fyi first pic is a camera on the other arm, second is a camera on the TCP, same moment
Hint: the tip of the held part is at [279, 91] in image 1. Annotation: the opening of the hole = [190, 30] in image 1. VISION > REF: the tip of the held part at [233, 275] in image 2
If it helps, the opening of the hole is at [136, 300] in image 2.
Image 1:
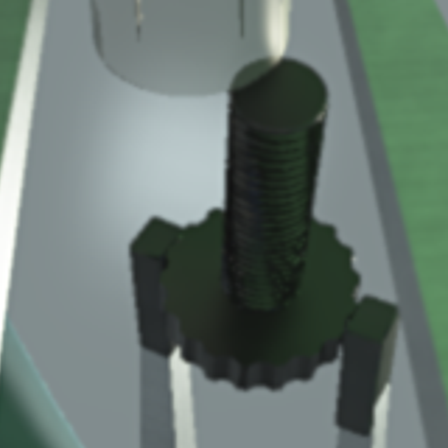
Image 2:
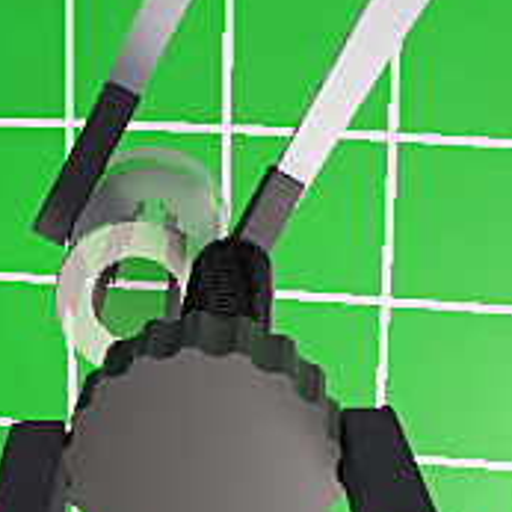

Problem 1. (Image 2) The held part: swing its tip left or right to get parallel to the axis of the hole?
left
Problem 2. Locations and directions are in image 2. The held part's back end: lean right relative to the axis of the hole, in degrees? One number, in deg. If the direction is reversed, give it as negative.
-4
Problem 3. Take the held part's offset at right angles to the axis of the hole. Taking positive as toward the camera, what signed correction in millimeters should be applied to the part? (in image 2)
-5.1 mm
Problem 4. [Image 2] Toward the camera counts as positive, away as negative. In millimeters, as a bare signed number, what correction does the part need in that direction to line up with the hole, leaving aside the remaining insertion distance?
-5.1
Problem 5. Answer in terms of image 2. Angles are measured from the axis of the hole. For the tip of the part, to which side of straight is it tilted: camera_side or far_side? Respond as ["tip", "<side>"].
["tip", "camera_side"]
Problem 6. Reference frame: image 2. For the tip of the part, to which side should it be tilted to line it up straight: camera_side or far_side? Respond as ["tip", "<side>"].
["tip", "far_side"]
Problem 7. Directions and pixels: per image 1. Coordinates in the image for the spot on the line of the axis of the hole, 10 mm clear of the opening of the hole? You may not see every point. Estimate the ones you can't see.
[192, 89]
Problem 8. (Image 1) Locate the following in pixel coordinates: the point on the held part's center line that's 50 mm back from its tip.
[259, 299]
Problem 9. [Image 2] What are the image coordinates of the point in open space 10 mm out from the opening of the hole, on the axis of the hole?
[132, 324]
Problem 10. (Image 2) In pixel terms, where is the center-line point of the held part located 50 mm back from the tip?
[203, 462]
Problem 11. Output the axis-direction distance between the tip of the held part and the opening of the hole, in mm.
1.1 mm
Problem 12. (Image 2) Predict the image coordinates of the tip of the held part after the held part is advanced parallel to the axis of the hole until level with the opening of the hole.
[233, 272]
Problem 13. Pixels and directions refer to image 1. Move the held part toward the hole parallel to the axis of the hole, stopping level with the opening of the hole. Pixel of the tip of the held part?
[279, 85]
